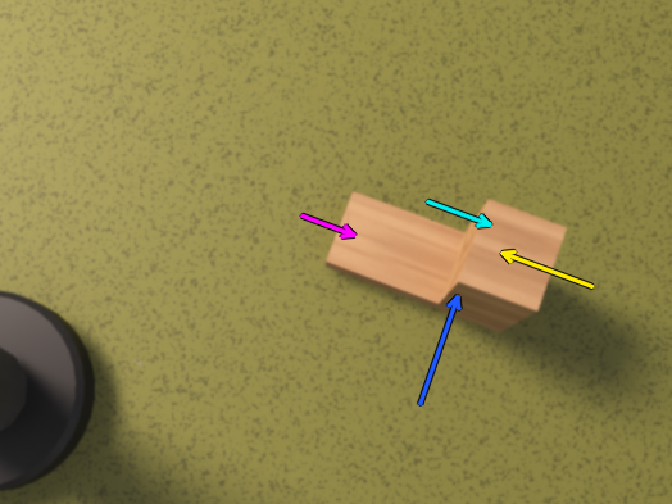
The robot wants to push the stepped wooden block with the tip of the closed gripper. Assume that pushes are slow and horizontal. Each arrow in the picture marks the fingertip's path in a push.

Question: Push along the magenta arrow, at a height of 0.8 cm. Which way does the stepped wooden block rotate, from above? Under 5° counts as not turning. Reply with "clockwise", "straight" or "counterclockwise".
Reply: straight
